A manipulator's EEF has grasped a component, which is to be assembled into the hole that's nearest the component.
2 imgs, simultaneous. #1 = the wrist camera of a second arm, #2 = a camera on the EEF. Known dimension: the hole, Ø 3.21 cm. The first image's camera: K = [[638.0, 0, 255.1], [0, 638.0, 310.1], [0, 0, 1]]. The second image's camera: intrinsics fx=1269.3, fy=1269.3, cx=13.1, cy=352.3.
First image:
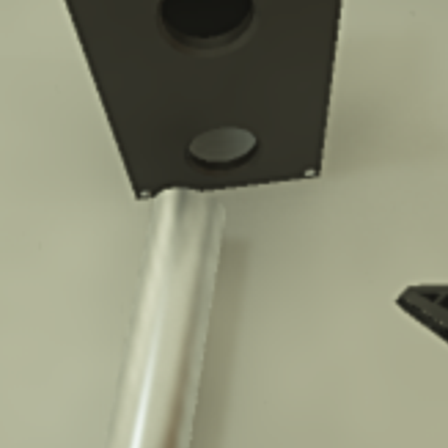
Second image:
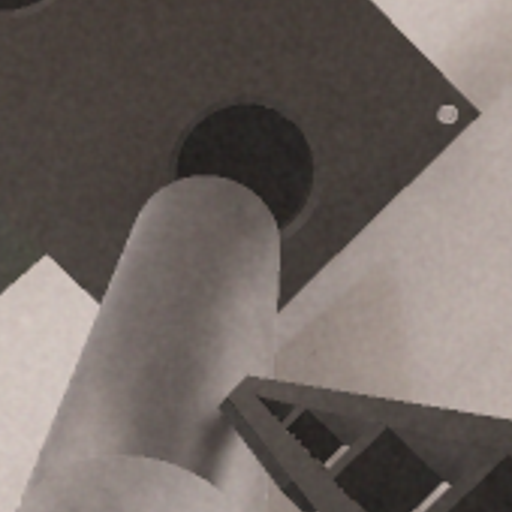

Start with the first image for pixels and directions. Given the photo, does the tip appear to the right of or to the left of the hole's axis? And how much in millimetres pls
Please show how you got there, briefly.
Tip at x=189, y=208, hole at x=223, y=153
Gap along the axis ≈ 25.9 mm
Pushed straight in, it lands at x=184, y=159
Its miss has a component of 39.8 px to the left
Scale that way ≈ 2.2 px/mm
Offset = 39.8 / 2.2 = 18.1 mm
Final answer: Left, 18.1 mm

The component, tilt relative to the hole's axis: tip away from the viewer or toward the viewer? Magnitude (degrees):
Toward, 1°

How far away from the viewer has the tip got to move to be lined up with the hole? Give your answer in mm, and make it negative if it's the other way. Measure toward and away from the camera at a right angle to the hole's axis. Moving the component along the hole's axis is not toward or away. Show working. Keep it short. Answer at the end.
Tip at x=189, y=208, hole at x=223, y=153
Gap along the axis ≈ 25.9 mm
Pushed straight in, it lands at x=184, y=159
Its miss has a component of 1.8 px away from the viewer
Scale that way ≈ 1.33 px/mm
Offset = 1.8 / 1.33 = 1.4 mm
Final answer: -1.4

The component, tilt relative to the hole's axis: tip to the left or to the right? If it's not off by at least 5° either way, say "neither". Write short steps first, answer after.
Tip at x=189, y=208
50 mm back along its center line: x=170, y=313
If it were straight, that would be at x=201, y=312
The difference has a component of 30.4 px to the left
At about 2.44 px/mm, that's 30.4 / 2.44 = 12.5 mm
Its back end leans asin(12.5 / 50) = 14° that way, so its tip points to the right
Final answer: Right

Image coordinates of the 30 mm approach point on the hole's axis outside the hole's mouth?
x=231, y=210

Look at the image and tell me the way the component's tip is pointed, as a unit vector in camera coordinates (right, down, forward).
[0.12, -0.92, 0.37]

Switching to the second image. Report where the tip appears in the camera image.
x=204, y=247

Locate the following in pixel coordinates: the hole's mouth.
x=245, y=174

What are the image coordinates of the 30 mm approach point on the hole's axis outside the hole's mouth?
x=266, y=184

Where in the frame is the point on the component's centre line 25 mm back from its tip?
x=195, y=286

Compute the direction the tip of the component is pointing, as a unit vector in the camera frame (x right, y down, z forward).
[0.21, -0.38, 0.90]

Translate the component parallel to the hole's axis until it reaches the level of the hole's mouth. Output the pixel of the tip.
x=192, y=233

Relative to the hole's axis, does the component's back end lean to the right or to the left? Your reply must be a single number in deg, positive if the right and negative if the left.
-10
